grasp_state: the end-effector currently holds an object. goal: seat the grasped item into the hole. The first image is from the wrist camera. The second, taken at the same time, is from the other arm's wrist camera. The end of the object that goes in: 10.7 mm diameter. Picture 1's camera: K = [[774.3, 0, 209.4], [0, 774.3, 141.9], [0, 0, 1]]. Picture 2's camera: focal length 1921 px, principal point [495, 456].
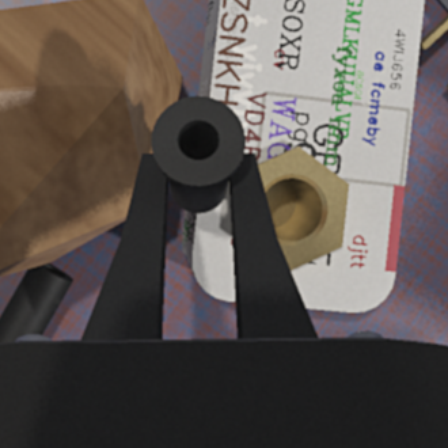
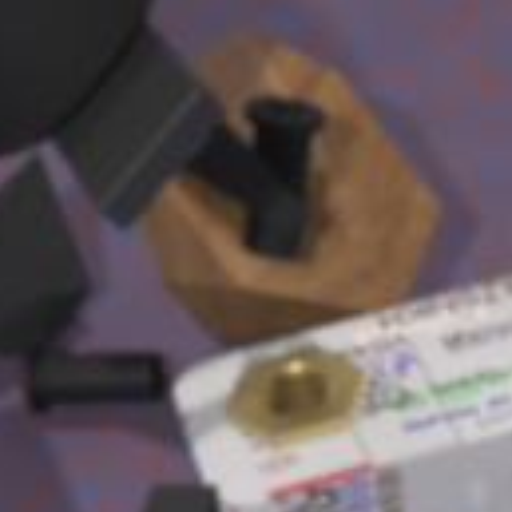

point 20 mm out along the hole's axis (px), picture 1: [316, 218]
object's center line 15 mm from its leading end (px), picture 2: [279, 170]
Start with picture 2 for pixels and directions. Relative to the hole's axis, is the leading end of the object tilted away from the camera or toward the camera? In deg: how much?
toward, 9°
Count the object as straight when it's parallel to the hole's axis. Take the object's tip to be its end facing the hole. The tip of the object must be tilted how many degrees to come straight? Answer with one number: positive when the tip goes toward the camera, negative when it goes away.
-9°
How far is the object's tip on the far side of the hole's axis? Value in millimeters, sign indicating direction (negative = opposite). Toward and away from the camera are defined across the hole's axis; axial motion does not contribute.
+21.9
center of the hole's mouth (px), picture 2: [295, 389]
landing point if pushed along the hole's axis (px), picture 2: [286, 318]
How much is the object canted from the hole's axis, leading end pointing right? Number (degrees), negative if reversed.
-16
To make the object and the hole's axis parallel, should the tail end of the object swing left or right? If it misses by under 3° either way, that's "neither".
left
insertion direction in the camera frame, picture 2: [0.09, 0.76, 0.65]
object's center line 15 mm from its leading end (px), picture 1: [198, 161]
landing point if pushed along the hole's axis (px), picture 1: [191, 181]
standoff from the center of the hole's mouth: 16.2 mm
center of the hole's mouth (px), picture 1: [292, 209]
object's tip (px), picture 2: [271, 247]
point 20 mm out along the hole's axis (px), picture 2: [276, 299]
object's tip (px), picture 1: [198, 185]
